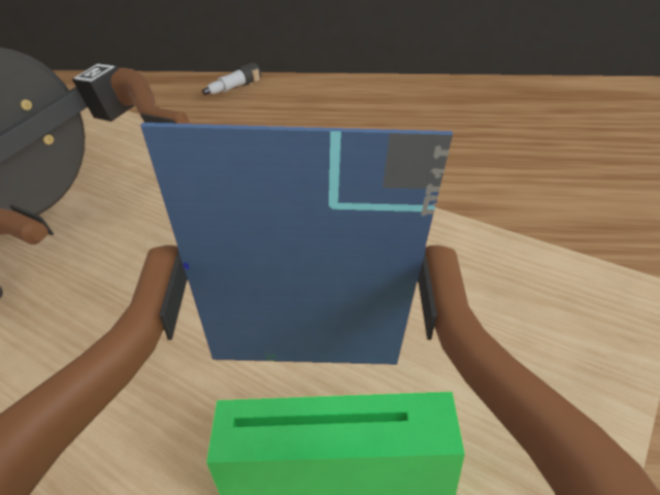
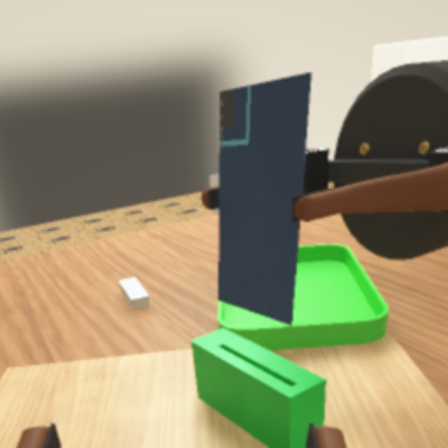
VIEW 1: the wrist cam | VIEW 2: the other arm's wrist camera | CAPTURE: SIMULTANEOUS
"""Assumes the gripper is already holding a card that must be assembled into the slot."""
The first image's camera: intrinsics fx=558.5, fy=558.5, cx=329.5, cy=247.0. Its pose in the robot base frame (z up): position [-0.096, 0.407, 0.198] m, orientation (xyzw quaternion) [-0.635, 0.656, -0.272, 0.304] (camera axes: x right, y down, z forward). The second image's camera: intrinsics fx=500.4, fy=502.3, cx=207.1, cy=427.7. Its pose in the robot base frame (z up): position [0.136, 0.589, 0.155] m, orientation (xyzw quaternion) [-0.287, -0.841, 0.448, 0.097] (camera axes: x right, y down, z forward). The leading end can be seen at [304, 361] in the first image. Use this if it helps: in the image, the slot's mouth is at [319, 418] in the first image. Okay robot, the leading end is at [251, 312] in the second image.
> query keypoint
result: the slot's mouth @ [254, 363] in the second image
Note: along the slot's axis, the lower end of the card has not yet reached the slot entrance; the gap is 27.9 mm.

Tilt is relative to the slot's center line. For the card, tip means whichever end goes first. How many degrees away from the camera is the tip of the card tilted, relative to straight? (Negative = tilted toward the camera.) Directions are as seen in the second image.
-9°

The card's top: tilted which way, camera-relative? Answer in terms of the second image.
Away from the camera.

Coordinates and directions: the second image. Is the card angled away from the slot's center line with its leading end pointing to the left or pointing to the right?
Left

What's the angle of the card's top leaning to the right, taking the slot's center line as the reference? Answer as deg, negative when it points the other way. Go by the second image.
5

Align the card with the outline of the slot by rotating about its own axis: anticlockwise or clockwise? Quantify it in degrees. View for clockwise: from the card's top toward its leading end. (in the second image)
2 degrees anticlockwise

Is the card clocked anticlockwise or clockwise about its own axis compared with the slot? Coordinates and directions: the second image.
Clockwise

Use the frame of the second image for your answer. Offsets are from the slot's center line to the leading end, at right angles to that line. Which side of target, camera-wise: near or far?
Near.

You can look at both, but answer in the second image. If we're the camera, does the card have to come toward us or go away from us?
away from us

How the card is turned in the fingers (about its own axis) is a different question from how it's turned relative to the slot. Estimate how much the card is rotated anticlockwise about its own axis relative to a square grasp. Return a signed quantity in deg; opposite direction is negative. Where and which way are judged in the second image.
-1
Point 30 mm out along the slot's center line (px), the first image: [312, 362]
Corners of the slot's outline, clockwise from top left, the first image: [233, 417], [406, 411], [407, 420], [232, 426]
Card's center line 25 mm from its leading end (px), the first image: [303, 315]
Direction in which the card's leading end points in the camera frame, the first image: [-0.02, 0.63, 0.78]
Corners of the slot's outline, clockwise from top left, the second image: [218, 346], [223, 344], [296, 383], [291, 386]
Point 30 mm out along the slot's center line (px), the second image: [251, 304]
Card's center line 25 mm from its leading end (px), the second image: [254, 254]
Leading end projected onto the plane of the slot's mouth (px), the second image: [254, 366]
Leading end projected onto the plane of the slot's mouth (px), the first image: [312, 413]
